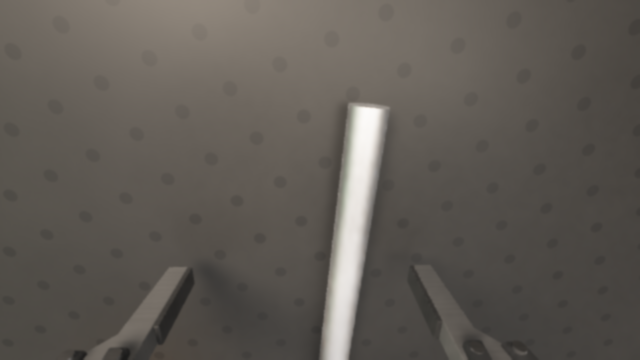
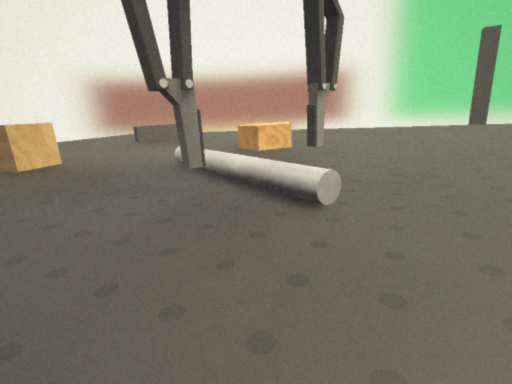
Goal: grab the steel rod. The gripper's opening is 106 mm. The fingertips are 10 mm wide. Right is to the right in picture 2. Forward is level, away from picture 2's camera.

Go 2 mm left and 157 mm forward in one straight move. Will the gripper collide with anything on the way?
Yes
